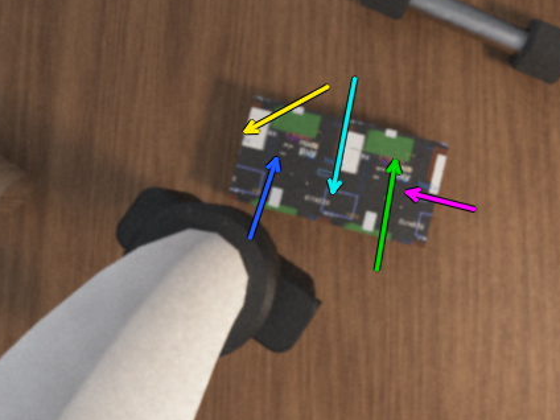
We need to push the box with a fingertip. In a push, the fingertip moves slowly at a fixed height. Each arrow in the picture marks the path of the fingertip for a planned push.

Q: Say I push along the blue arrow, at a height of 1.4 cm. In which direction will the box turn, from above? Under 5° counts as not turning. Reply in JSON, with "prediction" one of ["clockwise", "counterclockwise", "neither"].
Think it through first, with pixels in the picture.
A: The push goes from (250, 237) to (276, 158).
In the picture, it goes mostly up.
The center of mass is at (337, 173).
The push's line passes left of the center of mass.
Pushing up, left of the center of mass, turns it clockwise.
Answer: {"prediction": "clockwise"}
